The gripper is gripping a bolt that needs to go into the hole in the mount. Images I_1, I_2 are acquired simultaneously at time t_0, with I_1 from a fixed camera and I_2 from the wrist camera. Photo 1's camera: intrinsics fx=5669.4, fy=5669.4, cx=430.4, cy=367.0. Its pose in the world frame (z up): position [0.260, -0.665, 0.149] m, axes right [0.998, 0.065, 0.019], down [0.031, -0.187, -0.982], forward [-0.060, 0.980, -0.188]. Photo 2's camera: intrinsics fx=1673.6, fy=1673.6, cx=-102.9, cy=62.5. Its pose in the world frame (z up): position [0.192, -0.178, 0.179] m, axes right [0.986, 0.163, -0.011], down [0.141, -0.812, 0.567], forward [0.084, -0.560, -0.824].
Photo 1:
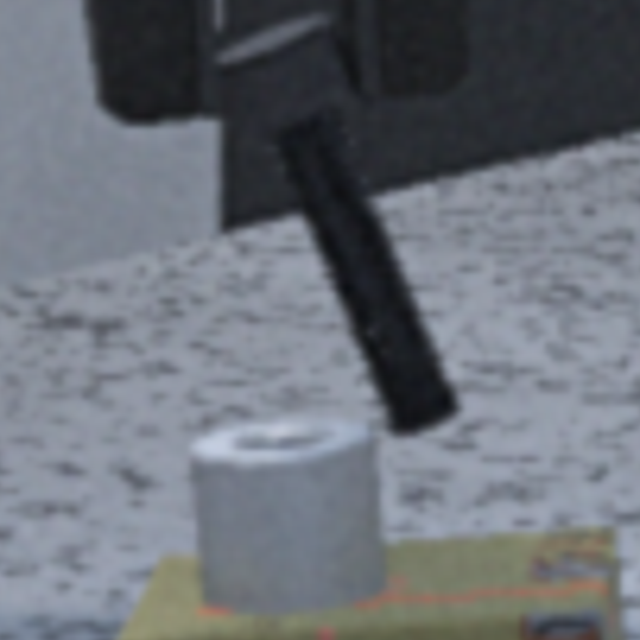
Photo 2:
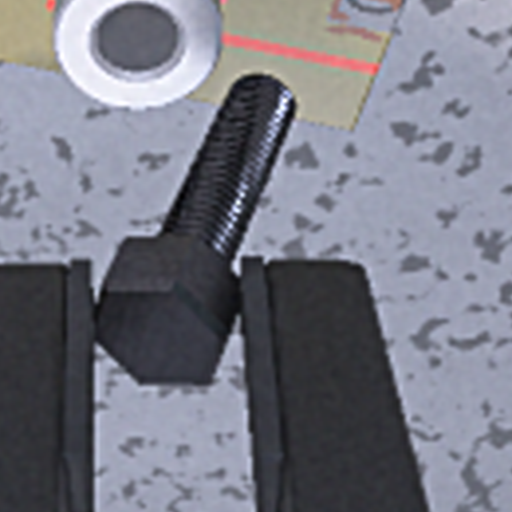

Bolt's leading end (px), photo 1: (427, 423)
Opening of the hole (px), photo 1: (281, 439)
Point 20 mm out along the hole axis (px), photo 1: (258, 175)
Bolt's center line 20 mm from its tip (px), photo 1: (325, 177)
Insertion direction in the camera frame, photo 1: [0.08, 0.98, 0.18]
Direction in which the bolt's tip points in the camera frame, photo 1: [0.38, 0.90, 0.20]
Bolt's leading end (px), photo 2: (261, 101)
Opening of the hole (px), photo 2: (137, 41)
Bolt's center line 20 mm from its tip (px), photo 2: (197, 243)
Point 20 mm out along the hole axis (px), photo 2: (139, 190)
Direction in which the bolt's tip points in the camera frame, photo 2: [0.40, -0.51, 0.76]
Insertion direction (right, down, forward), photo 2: [0.11, -0.55, 0.83]
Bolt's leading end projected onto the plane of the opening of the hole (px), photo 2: (261, 95)
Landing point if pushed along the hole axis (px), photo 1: (428, 436)
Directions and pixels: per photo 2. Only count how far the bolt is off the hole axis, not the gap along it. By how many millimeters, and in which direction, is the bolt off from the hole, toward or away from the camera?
6.2 mm away from the camera
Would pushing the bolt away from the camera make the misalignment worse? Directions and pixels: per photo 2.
Yes
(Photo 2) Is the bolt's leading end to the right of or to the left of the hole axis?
Right
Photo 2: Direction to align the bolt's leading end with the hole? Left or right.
Left
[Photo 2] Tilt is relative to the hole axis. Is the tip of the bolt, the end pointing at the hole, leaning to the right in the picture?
Yes
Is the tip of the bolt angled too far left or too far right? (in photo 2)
Too far right
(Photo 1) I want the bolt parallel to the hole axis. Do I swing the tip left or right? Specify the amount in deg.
17 degrees left
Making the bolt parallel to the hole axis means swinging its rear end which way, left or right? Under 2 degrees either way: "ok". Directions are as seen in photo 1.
Right
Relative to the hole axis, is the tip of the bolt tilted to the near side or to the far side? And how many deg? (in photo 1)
1 degree to the far side
